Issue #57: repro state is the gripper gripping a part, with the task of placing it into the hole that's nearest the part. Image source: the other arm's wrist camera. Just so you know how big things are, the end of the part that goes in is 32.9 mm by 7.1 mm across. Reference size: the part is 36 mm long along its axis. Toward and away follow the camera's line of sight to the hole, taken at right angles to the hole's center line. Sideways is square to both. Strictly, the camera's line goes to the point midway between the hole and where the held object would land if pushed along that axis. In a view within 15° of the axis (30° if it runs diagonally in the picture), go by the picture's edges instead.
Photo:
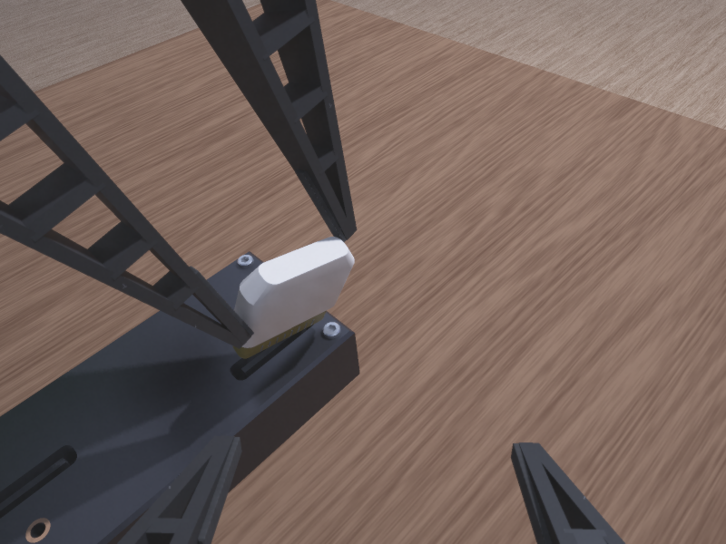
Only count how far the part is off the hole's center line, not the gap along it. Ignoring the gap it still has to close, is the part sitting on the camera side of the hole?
Yes

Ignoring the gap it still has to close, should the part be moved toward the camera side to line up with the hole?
No

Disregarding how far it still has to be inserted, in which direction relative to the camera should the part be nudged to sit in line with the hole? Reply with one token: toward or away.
away

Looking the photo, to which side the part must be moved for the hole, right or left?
Left

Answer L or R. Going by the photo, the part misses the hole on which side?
R

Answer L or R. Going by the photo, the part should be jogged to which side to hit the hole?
L

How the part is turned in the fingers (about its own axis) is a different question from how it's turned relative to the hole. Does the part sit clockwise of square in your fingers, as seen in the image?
Yes

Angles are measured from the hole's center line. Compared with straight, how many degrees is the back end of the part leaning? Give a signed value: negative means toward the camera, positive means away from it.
-10°

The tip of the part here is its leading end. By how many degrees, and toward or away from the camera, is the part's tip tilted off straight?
10 degrees, away from the camera.

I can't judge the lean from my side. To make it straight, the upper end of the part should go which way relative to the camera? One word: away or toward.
away

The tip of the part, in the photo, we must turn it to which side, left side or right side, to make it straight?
right

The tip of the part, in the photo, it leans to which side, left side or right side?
left

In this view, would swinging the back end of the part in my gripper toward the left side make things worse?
No

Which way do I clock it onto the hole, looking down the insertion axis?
Counterclockwise

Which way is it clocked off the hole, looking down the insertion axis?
Clockwise

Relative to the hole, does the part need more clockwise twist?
No.
